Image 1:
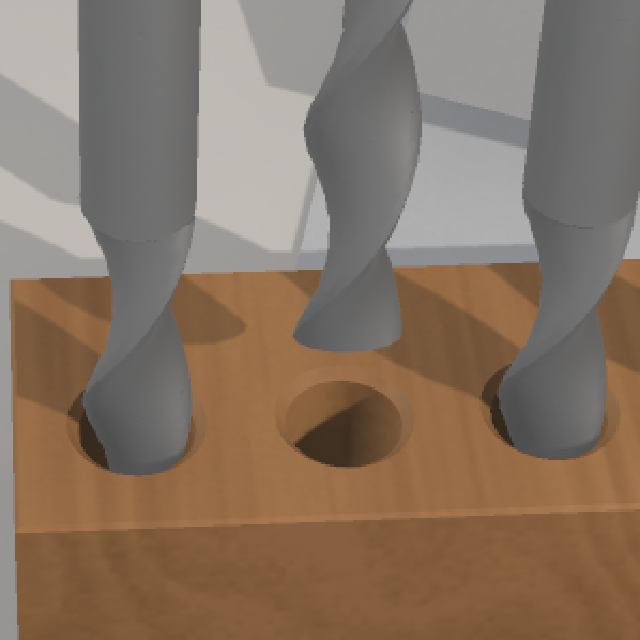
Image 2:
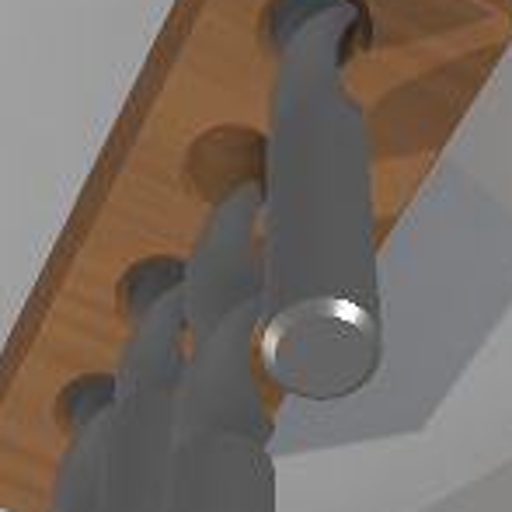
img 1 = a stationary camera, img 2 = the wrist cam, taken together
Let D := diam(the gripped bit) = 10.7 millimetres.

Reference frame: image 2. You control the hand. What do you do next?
It's lined up and straight, so slide it straight in.
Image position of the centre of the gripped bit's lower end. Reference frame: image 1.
(347, 334)
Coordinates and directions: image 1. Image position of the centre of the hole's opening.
(344, 415)
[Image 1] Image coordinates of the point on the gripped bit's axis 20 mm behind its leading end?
(358, 177)
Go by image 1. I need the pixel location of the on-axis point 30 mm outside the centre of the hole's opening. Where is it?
(360, 187)
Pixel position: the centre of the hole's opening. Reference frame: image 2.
(236, 174)
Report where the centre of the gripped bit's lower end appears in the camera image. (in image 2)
(233, 216)
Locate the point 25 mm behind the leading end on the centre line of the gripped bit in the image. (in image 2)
(228, 327)
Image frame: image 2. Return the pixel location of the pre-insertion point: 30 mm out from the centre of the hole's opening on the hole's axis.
(229, 299)
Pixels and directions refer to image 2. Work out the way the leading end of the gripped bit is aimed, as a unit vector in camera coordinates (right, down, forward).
[0.04, -0.66, 0.75]
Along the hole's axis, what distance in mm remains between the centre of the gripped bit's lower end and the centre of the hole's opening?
11.4 mm
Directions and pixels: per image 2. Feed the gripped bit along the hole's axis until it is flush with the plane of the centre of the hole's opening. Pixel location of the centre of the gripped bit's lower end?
(236, 172)
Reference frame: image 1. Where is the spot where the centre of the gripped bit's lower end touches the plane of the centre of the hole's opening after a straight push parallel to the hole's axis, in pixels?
(341, 416)
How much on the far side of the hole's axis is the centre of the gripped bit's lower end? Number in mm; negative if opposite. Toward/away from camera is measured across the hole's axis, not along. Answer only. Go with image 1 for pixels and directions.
-0.2
